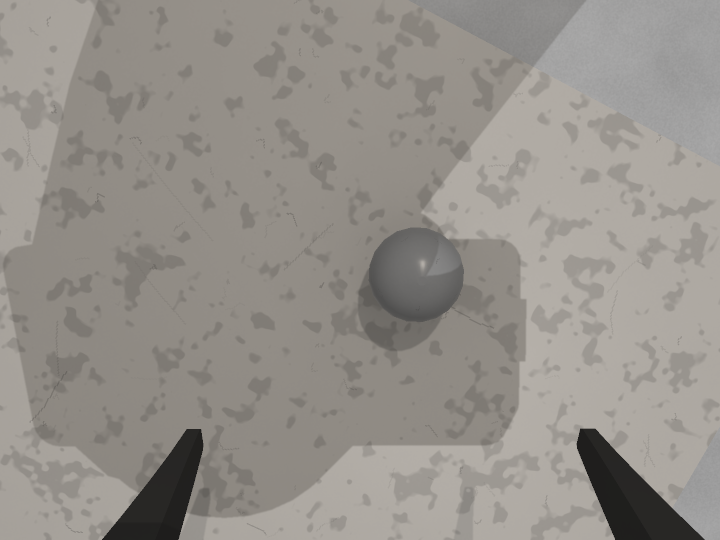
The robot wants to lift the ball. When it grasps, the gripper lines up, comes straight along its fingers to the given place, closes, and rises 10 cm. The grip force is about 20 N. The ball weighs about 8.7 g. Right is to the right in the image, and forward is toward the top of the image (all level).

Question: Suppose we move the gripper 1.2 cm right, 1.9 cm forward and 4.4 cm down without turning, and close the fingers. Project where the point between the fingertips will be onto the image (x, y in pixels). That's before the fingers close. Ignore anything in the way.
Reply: (421, 320)

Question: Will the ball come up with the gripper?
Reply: No

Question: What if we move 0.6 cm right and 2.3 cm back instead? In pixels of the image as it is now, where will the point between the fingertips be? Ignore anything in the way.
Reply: (415, 527)

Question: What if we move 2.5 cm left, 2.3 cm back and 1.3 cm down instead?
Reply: (293, 500)

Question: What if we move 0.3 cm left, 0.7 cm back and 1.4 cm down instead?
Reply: (375, 441)

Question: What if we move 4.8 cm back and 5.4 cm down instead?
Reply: (378, 506)
